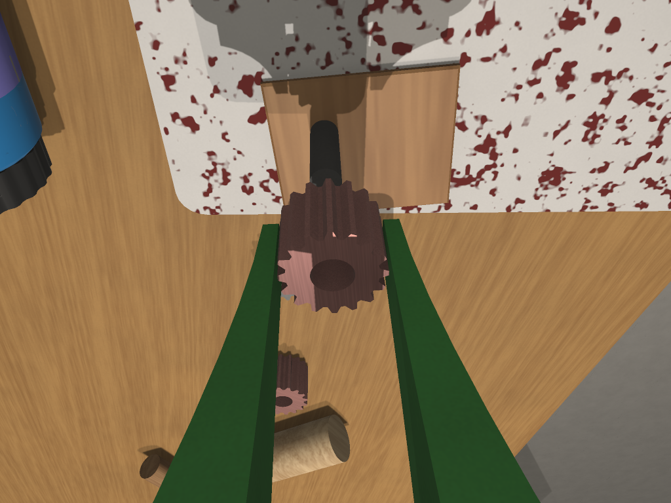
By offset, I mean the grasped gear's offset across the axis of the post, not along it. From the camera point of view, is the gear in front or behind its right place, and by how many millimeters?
In front, 5 mm
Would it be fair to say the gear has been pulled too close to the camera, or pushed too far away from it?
pulled
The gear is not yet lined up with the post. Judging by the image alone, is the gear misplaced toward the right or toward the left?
Toward the right
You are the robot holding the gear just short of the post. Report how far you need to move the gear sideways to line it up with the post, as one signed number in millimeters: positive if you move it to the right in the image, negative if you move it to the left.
-1 mm
